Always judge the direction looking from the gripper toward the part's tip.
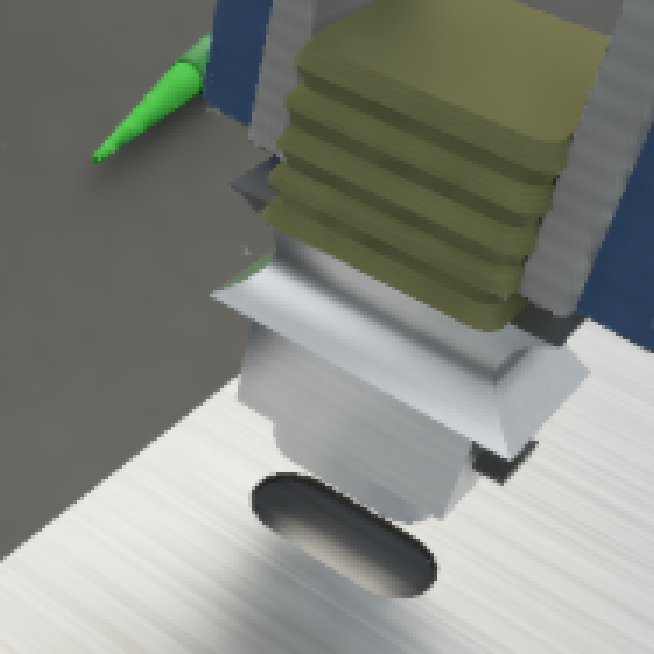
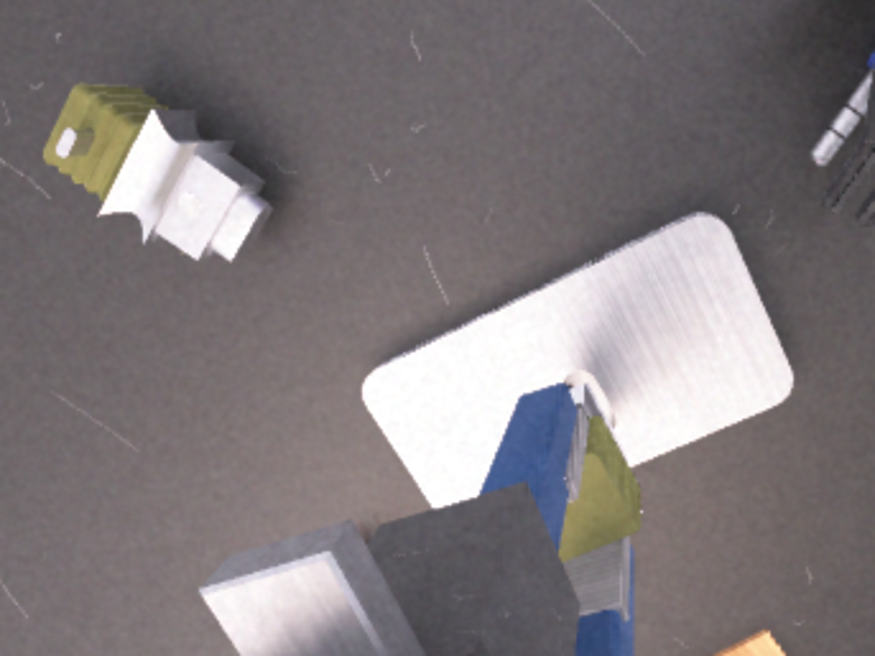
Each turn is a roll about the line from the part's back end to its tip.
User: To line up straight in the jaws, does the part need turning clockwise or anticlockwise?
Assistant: clockwise
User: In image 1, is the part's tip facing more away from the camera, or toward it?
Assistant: away
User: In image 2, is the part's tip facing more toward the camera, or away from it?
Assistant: away
